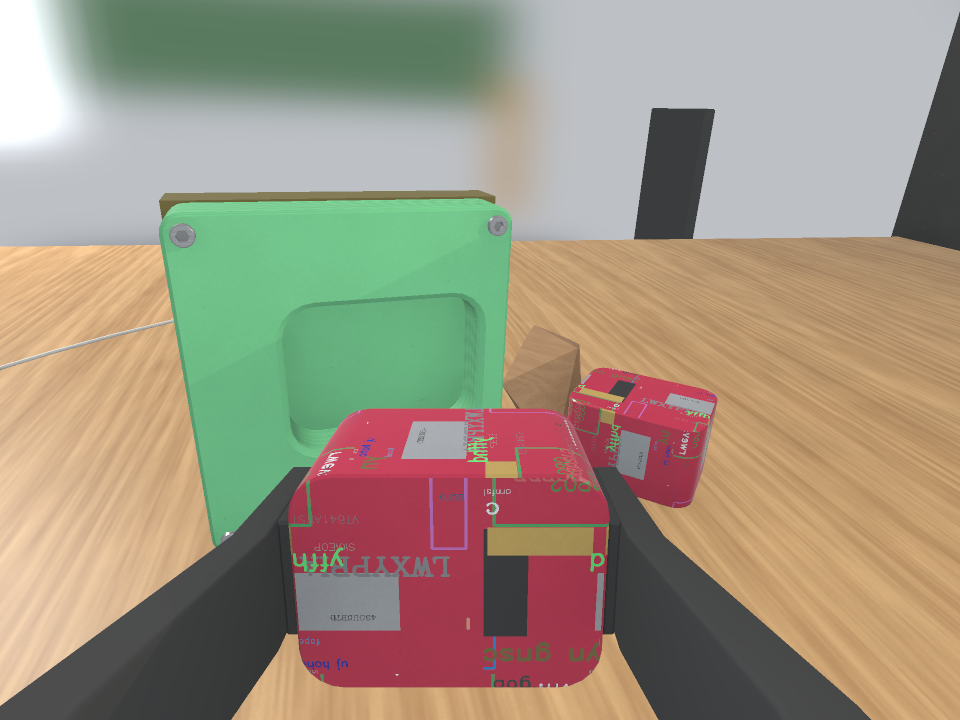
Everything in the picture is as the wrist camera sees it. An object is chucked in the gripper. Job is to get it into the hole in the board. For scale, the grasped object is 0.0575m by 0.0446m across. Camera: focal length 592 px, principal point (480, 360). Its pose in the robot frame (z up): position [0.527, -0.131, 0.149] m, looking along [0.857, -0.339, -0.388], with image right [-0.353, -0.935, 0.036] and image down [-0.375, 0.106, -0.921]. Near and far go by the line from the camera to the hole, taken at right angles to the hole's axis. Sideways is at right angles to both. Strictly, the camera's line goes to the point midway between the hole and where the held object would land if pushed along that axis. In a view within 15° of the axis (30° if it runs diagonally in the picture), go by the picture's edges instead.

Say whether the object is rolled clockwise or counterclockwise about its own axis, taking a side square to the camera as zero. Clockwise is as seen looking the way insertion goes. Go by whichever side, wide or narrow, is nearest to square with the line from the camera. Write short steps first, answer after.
Across its leading end, its midline runs from (341, 495) to (572, 495)
Square to the camera, that would run from (341, 486) to (571, 503)
So it's rolled about 5° counterclockwise
=> counterclockwise
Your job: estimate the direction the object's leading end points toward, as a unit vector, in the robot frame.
[0.92, -0.35, -0.16]
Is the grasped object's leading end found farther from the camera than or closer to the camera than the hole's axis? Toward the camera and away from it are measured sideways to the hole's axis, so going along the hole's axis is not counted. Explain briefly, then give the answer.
Leading end at (457, 495), hole at (388, 376)
Gap along the axis ≈ 52.4 mm
Pushed straight in, it lands at (404, 401)
Its miss has a component of 29.7 px farther from the camera
Scale that way ≈ 2.79 px/mm
Offset = 29.7 / 2.79 = 10.6 mm
=> farther
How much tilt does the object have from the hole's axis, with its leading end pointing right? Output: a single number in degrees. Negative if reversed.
15
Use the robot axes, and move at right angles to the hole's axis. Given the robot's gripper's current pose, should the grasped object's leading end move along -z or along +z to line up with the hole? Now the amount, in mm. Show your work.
Move right ≈ -0.6 mm, along [0.00, -0.91, 0.42]
Move farther from the camera ≈ -10.7 mm, along [0.00, -0.42, -0.91]
z: -0.6 × 0.42 + -10.7 × -0.91 = 9.5 mm
=> +z, 9.5 mm
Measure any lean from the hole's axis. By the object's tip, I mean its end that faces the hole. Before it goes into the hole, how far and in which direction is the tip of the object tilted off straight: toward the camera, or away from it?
18° away from the camera
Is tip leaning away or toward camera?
away
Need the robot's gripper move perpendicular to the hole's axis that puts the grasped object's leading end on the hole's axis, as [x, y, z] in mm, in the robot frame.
[0.0, 5.0, 9.4]
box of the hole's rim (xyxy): [279, 296, 481, 457]
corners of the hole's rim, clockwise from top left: (279, 311), (481, 296), (476, 429), (294, 457)
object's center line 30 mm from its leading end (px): (451, 565)
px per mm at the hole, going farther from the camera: 2.9
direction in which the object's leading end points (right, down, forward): [0.00, -0.24, 0.97]
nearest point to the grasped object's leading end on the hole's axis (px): (437, 465)
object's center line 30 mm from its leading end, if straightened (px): (504, 580)
